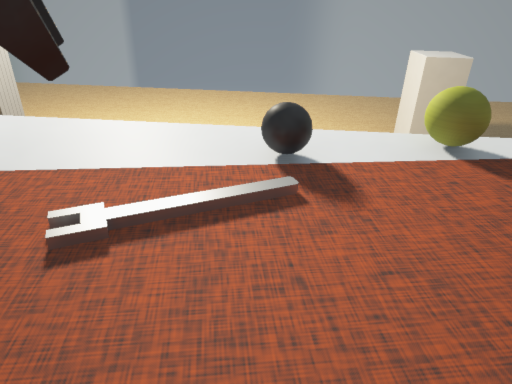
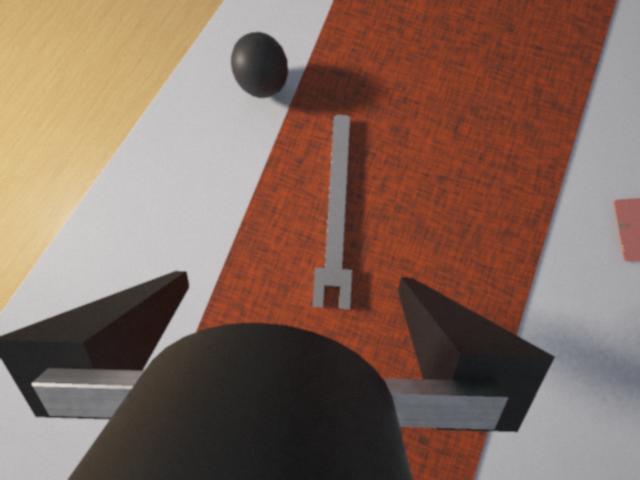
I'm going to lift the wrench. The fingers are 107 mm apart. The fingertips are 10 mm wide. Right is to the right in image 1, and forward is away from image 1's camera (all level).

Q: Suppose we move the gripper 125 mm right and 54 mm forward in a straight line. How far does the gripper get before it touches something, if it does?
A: All the way
